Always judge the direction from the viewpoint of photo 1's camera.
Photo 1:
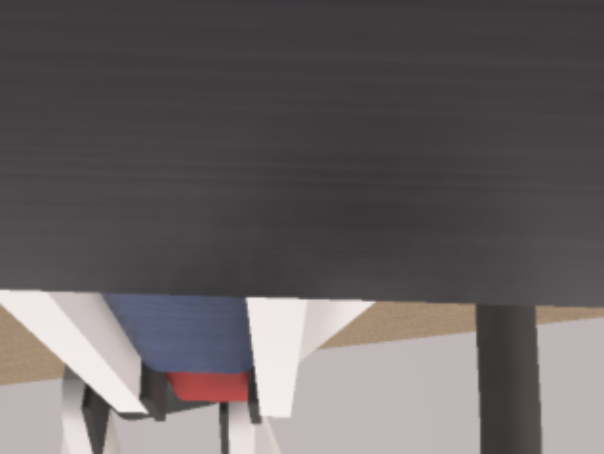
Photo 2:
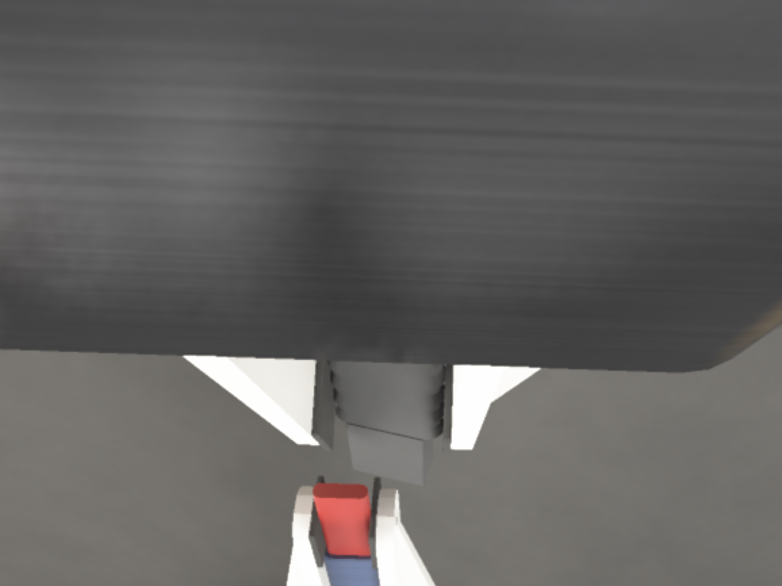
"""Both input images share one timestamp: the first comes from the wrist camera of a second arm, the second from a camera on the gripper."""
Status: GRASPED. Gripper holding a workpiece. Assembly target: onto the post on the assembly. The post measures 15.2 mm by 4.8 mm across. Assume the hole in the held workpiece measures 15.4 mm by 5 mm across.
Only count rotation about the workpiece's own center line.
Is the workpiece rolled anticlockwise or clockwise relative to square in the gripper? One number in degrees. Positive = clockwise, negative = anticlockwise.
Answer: -13
